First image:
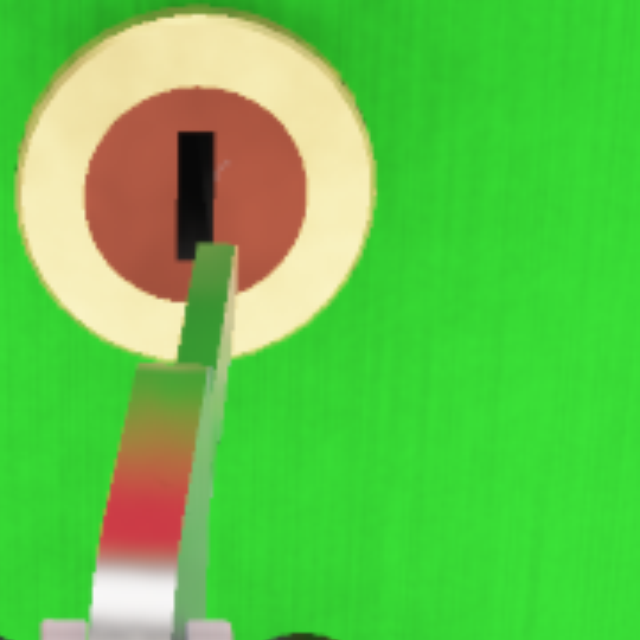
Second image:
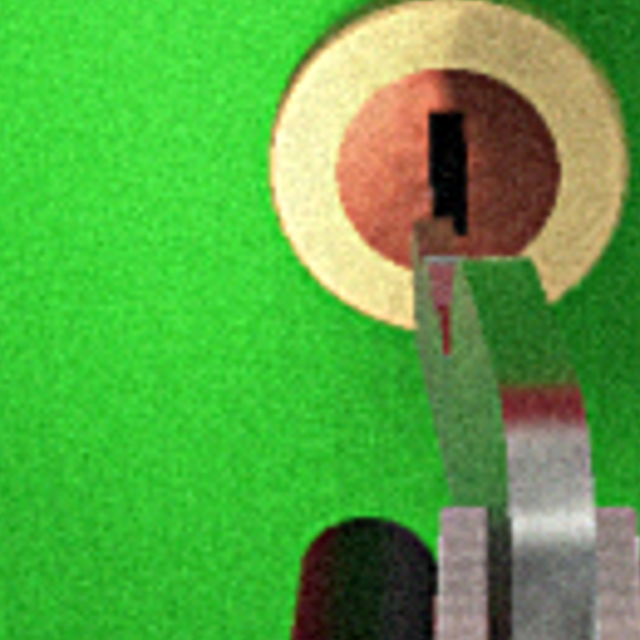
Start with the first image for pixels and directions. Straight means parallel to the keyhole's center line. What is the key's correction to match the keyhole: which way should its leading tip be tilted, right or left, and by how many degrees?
Left, 7 degrees
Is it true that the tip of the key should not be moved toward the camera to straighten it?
Yes
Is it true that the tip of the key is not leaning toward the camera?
No
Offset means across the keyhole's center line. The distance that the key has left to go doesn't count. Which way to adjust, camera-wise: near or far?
Near.
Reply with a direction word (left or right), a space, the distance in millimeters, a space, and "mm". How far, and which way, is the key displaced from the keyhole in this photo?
right 0.7 mm
